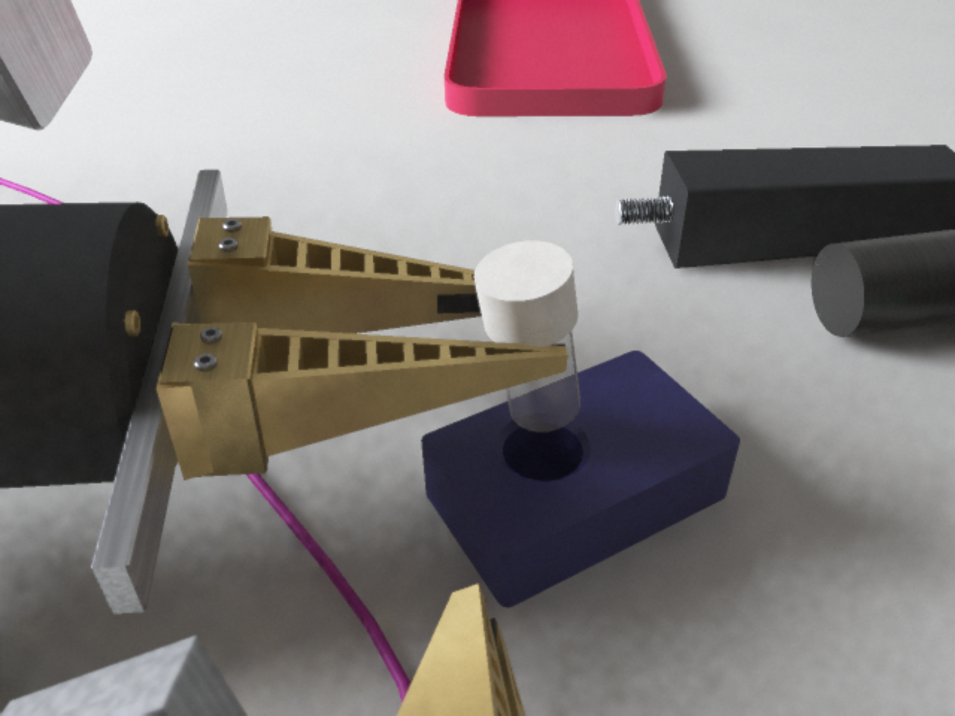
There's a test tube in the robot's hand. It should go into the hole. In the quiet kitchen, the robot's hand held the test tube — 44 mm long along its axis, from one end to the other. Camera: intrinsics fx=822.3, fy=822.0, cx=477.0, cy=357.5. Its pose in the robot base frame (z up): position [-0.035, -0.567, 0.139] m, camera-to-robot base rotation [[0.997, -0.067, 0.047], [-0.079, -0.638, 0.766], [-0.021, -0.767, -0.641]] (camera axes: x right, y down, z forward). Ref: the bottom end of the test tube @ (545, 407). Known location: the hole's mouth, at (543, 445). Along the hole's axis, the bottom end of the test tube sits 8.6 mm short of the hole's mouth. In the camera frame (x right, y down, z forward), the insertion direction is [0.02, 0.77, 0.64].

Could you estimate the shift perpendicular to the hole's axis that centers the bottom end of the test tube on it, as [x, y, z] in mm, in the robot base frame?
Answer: [-1.1, -5.1, 0.0]
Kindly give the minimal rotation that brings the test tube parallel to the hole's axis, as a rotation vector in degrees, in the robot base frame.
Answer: [-1, 8, 0]
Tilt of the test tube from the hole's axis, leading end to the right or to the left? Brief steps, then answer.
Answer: Leading end at (545, 407)
30 mm back along its center line: (531, 319)
If it were straight, that would be at (549, 314)
The difference has a component of 18.1 px to the left
At about 4.28 px/mm, that's 18.1 / 4.28 = 4.2 mm
Its rear end leans asin(4.2 / 30) = 8° that way, so its leading end points to the right
Answer: Right
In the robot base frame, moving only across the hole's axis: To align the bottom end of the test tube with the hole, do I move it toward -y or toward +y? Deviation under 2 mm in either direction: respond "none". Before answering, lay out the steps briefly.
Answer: Move to the right ≈ -0.2 mm, along [0.99, -0.17, 0.00]
Move further from the camera ≈ -5.2 mm, along [0.17, 0.99, 0.00]
y: -0.2 × -0.17 + -5.2 × 0.99 = -5.1 mm
Answer: -y
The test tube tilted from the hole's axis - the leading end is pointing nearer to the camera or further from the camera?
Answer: Further
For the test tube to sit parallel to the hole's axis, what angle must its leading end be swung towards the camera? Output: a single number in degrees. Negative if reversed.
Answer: 3
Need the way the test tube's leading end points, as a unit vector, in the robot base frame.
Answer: [0.15, 0.03, -0.99]
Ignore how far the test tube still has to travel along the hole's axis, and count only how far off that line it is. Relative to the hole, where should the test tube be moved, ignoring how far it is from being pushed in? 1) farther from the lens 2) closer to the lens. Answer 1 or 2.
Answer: 2
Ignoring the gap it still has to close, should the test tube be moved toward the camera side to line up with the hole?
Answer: Yes
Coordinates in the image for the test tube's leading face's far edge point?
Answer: (546, 385)
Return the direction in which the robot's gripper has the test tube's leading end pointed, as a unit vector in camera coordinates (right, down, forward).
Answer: [0.17, 0.73, 0.66]
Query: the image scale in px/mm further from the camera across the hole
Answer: 2.8
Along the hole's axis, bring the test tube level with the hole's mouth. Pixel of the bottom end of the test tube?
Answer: (544, 431)
